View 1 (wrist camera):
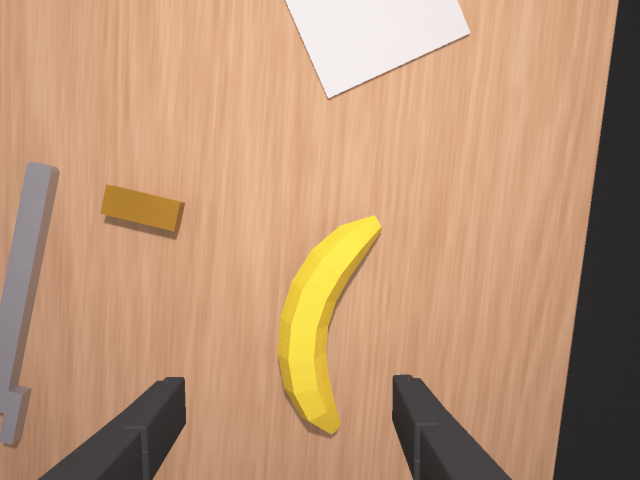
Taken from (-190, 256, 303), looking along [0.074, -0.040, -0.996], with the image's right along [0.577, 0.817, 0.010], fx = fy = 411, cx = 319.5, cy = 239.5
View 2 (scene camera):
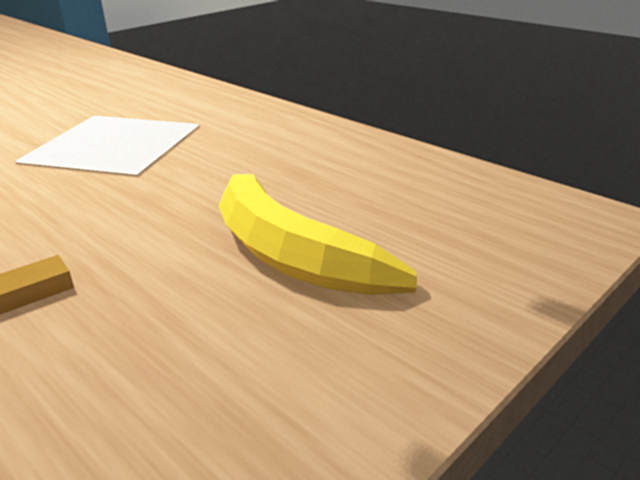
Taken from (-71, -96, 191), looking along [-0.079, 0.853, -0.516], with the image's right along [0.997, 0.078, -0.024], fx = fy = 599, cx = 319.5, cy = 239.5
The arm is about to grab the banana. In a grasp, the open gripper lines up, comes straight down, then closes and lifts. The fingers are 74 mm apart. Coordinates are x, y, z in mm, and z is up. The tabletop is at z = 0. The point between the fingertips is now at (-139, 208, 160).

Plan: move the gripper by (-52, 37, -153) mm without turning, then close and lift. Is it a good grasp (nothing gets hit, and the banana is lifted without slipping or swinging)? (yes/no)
no

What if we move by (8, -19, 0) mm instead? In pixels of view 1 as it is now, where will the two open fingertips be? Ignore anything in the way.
(157, 447) and (362, 444)

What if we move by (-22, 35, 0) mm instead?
(228, 296) and (438, 294)

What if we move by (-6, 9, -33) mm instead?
(217, 341) and (386, 340)

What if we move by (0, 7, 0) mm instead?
(200, 390) and (407, 388)

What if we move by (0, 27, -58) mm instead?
(266, 314) and (414, 313)

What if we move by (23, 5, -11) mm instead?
(241, 425) and (431, 423)
